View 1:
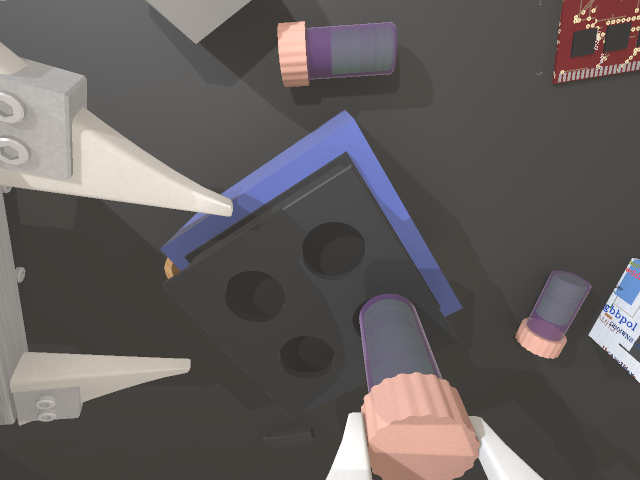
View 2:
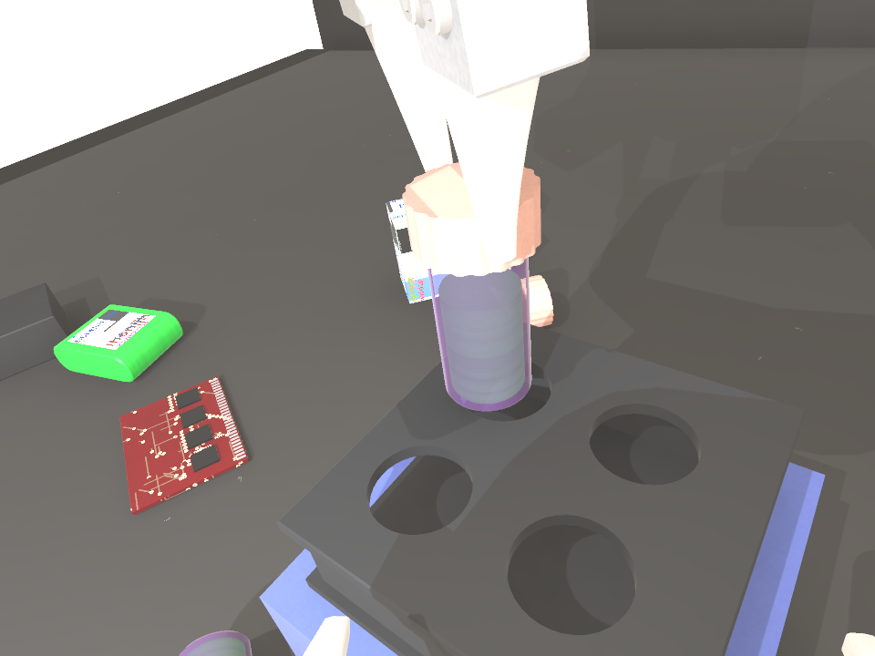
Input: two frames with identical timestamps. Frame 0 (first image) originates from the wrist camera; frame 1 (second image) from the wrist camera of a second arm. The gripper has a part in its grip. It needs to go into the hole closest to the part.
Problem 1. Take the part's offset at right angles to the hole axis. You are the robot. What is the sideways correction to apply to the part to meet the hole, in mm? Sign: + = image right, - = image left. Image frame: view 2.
+4 mm
